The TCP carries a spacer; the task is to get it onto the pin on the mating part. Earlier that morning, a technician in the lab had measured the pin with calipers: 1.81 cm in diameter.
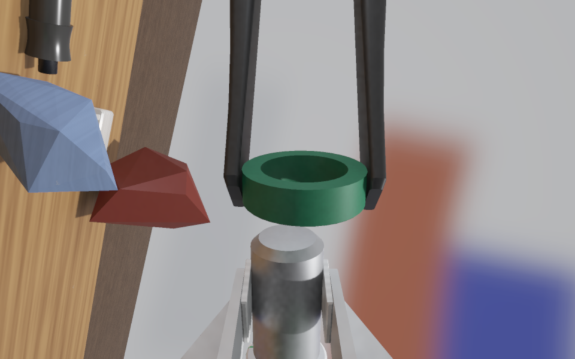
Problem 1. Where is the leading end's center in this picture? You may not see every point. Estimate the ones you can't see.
x=303, y=200

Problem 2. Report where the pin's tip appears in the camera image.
x=287, y=236

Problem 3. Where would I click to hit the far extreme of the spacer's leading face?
x=302, y=180

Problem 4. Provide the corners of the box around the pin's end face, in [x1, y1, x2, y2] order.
[258, 224, 315, 250]

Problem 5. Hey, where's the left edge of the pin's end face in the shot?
x=258, y=236

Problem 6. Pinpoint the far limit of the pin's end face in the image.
x=287, y=224

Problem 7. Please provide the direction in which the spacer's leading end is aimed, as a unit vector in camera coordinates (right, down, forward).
[0.00, 0.94, 0.34]

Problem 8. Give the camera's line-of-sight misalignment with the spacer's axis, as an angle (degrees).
67°

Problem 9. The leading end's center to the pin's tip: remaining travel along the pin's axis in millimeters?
11 mm

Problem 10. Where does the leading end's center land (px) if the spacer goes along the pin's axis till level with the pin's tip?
x=302, y=245

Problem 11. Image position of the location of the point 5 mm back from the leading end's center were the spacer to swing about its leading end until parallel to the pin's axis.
x=303, y=179

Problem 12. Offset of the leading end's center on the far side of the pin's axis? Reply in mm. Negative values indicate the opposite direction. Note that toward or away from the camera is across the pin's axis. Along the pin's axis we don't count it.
-4

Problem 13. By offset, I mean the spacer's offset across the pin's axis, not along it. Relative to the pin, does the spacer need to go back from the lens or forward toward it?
Back from the lens, 4 mm.
